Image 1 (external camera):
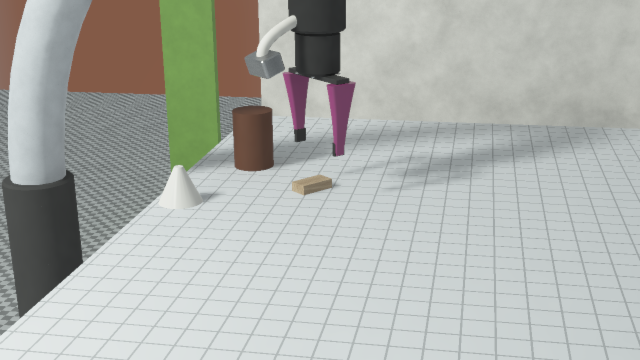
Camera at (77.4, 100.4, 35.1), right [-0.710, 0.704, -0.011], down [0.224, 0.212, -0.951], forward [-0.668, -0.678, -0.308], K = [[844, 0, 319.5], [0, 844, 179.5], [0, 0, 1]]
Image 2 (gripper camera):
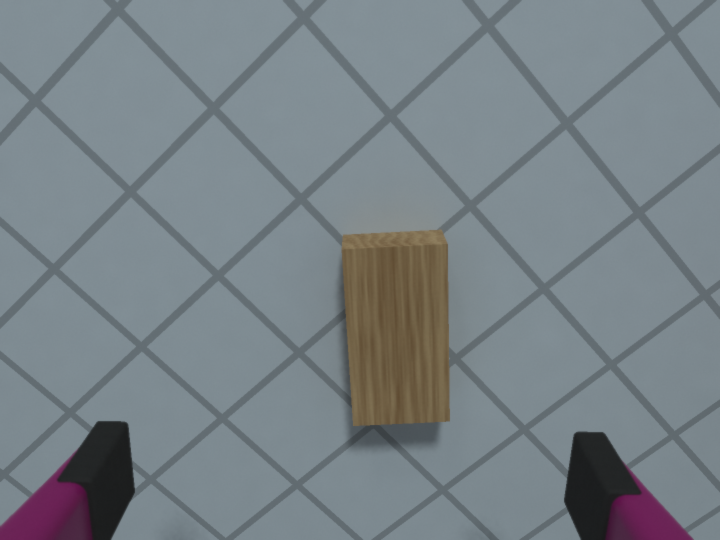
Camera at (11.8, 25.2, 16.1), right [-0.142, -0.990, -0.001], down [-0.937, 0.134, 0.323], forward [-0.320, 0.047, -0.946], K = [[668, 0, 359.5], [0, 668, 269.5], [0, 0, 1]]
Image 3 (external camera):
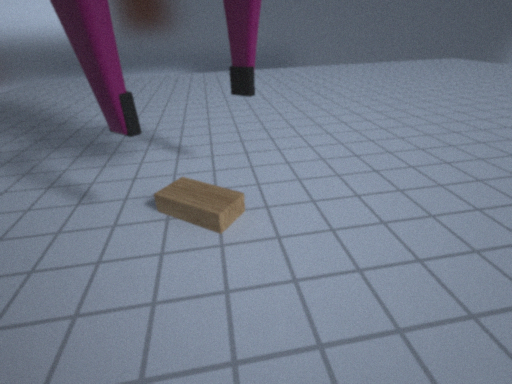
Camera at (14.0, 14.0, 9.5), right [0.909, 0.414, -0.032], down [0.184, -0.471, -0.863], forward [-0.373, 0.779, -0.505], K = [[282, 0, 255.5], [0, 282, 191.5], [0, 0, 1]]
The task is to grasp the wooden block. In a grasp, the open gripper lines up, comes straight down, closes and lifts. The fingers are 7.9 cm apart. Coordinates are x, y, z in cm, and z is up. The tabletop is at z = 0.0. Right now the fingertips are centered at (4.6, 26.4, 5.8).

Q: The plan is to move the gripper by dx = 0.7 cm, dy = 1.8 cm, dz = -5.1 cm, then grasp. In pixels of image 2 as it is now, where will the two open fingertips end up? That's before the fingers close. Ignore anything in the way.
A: (121, 323) and (435, 330)

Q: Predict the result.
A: A finger hits the wooden block on the way in.

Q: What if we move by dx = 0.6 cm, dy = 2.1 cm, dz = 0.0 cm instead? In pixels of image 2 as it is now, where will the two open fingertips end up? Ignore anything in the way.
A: (7, 442) and (447, 452)

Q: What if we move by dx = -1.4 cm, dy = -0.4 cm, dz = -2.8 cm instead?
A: (205, 433) and (552, 441)
